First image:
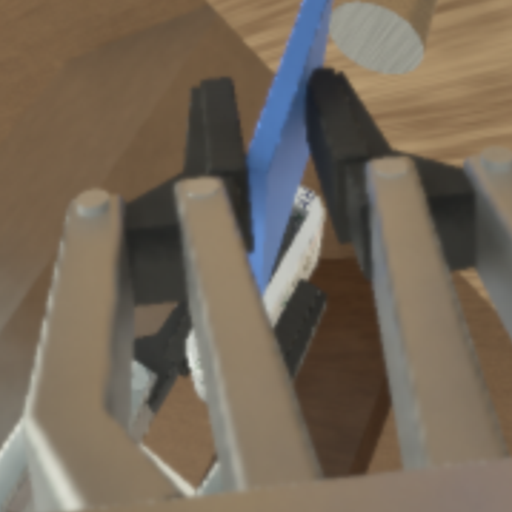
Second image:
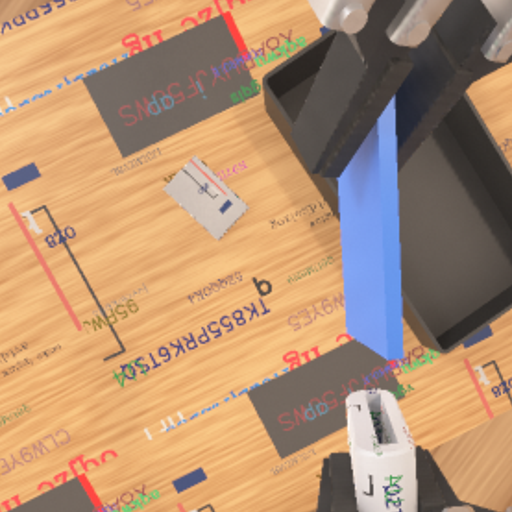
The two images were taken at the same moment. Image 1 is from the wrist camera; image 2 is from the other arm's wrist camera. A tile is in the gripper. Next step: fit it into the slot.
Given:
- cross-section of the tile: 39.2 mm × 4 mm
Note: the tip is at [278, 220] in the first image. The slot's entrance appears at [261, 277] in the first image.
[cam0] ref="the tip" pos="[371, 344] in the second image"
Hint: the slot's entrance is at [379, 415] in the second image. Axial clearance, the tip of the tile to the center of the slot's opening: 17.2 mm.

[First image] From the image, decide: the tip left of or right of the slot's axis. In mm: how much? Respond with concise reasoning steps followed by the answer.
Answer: Tip at [278, 220], slot at [261, 277]
Gap along the axis ≈ 17.2 mm
Pushed straight in, it lands at [277, 247]
Its miss has a component of 14.4 px right
Scale that way ≈ 4.25 px/mm
Offset = 14.4 / 4.25 = 3.4 mm
So: 3.4 mm right
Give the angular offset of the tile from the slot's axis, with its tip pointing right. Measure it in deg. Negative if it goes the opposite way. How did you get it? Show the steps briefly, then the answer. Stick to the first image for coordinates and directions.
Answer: Tip at [278, 220]
50 mm back along its center line: [288, 117]
If it were straight, that would be at [284, 118]
The difference has a component of 4.1 px right
At about 5.59 px/mm, that's 4.1 / 5.59 = 0.7 mm
Its tail end leans asin(0.7 / 50) = 1° that way, so its tip points left
So: -1
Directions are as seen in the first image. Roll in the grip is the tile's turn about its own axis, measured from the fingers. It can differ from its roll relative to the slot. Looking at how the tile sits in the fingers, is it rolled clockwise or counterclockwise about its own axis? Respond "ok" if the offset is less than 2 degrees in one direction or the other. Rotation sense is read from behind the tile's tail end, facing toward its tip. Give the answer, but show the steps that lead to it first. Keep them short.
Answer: Across its tip, its midline runs from [270, 218] to [287, 223]
Square in the fingers, that would run from [269, 221] to [287, 220]
So it's rolled about 25° clockwise
So: Clockwise
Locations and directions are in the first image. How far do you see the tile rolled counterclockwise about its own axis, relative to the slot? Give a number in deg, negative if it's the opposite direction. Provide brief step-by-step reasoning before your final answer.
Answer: Across its tip, its midline runs from [270, 218] to [287, 223]
Matched to the slot, that would run from [270, 216] to [286, 225]
So it's rolled about 11° counterclockwise
So: 11
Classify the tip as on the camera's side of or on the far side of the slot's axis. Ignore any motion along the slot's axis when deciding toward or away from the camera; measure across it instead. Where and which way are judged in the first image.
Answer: Far side
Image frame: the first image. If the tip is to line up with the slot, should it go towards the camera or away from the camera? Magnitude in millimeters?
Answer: 7.3 mm towards
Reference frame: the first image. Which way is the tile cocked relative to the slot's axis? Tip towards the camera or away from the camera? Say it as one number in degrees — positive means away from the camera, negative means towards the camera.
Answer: 0
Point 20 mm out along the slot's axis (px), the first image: [262, 247]
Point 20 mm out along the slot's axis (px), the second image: [375, 340]
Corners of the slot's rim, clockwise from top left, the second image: [364, 394], [380, 393], [398, 443], [378, 444]
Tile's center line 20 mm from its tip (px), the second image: [368, 268]
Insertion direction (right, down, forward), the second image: [0.07, 0.97, 0.23]
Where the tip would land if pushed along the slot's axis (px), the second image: [375, 406]
